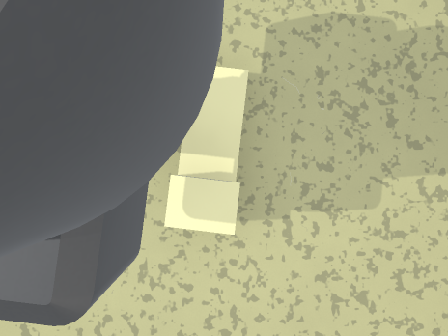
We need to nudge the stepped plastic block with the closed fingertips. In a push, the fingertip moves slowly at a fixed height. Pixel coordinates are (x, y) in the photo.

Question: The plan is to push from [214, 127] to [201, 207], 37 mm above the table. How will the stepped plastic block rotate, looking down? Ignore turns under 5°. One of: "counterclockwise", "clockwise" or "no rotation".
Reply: no rotation
